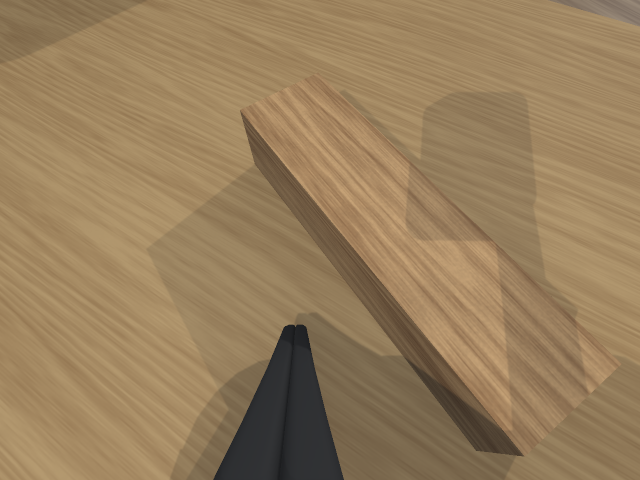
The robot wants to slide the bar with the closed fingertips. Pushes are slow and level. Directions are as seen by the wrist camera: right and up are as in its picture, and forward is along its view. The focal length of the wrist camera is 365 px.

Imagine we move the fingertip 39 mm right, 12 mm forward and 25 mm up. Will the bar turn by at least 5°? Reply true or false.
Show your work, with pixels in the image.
The push goes from (296, 333) to (411, 251).
In the image, it goes mostly right.
The center of mass is at (386, 235). Projected to the push's height, it's at (382, 249).
The push's line passes below the center of mass.
Pushing right, below the center of mass, turns it counterclockwise.
Answer: true

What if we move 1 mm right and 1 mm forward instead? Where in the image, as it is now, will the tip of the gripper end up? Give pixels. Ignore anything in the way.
(298, 333)

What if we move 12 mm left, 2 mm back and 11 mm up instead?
(256, 299)

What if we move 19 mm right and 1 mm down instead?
(355, 336)

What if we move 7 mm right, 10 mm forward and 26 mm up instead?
(317, 250)
